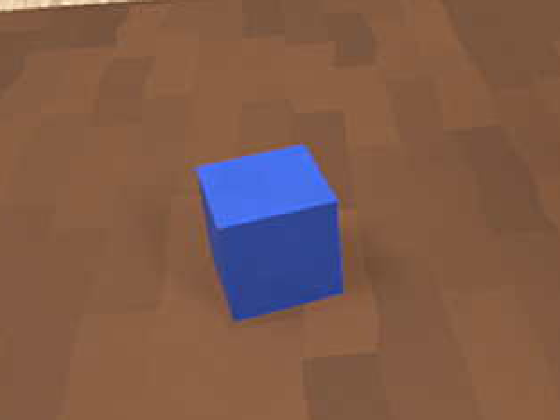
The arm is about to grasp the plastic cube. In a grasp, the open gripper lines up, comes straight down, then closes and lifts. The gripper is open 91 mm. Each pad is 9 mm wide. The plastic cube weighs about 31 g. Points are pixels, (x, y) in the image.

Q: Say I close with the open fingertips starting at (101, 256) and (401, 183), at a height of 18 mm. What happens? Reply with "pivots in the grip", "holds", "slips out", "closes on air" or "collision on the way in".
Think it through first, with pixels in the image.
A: Way in: clear.
The fingers overlap it by 15 mm from their tips.
Width at the pads: 32 mm
Once gripped, the pads press on it head-on.
Weight: about 31 g
Center of mass: (269, 230), 5 mm horizontally from the middle of where it's gripped
The pads can hold that.
Answer: holds
